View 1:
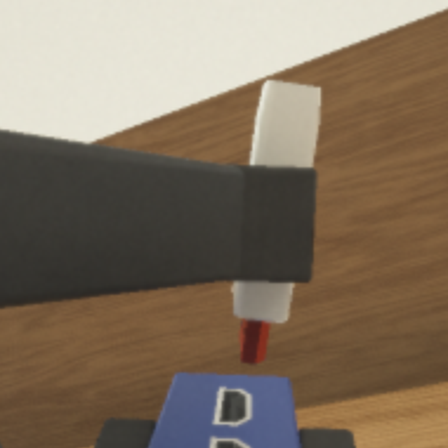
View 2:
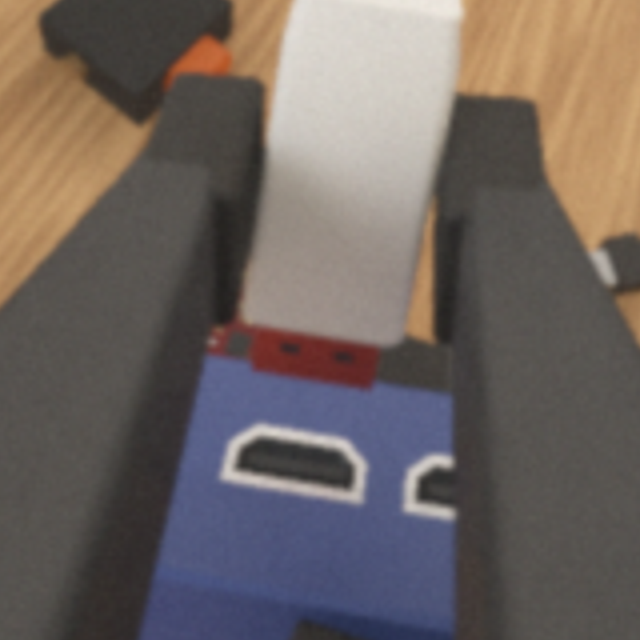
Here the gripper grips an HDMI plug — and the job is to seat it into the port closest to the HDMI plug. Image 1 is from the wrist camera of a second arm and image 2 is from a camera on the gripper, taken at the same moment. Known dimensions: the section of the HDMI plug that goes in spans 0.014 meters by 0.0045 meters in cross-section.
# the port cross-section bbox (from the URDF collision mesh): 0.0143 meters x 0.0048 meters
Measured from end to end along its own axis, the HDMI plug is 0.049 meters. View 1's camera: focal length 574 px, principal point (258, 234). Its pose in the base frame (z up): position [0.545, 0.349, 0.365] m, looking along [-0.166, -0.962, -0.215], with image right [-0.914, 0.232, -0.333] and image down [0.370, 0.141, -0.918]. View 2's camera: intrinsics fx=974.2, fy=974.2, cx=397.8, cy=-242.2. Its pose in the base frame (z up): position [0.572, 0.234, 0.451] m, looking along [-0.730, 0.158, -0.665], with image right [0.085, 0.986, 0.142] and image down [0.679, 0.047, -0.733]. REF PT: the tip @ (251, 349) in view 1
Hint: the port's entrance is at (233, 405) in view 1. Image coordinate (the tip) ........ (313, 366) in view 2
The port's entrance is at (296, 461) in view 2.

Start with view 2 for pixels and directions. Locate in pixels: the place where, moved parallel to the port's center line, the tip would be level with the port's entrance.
(306, 437)

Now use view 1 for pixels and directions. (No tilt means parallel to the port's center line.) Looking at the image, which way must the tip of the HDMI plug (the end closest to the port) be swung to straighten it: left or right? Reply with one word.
right

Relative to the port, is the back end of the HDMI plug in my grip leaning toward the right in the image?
Yes

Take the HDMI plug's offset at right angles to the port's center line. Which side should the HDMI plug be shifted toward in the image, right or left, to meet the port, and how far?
Left, 3.0 mm

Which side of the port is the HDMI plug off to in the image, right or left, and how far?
Right, 3.0 mm

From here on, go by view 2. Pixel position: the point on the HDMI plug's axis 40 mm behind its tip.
(368, 65)

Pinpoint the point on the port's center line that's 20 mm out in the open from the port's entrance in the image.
(308, 336)

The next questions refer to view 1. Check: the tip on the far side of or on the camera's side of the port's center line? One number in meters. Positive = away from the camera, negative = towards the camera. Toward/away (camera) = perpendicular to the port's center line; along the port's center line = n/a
-0.0007

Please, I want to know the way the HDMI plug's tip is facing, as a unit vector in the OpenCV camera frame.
[-0.14, 0.97, 0.19]

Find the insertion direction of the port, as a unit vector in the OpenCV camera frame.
[-0.04, 0.99, 0.14]

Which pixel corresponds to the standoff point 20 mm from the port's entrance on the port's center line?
(237, 306)

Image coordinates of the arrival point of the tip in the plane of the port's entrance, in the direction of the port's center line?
(249, 407)

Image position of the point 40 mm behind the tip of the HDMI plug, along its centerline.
(282, 140)

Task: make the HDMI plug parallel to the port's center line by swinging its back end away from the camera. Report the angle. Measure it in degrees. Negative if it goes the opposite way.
3.3

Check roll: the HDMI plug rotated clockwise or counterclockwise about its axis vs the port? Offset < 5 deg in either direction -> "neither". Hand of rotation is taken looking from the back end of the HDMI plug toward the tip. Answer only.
neither

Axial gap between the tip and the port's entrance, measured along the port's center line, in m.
0.0119 m
